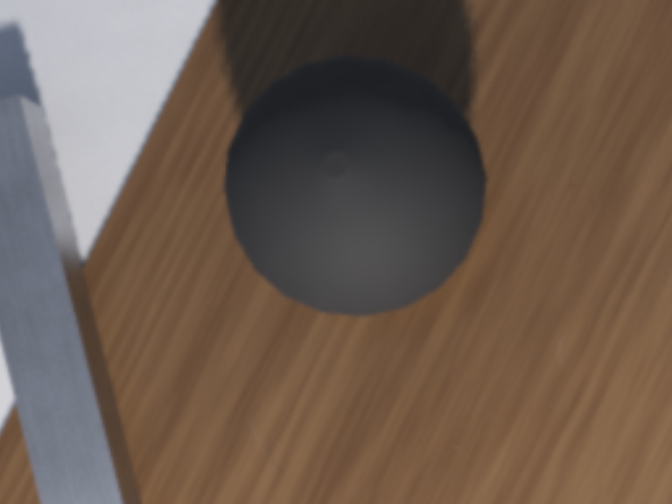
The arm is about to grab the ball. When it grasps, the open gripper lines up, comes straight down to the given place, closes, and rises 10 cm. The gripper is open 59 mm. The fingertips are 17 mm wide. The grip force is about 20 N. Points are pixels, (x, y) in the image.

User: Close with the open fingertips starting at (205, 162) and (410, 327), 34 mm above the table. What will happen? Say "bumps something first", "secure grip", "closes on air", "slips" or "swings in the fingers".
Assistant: secure grip
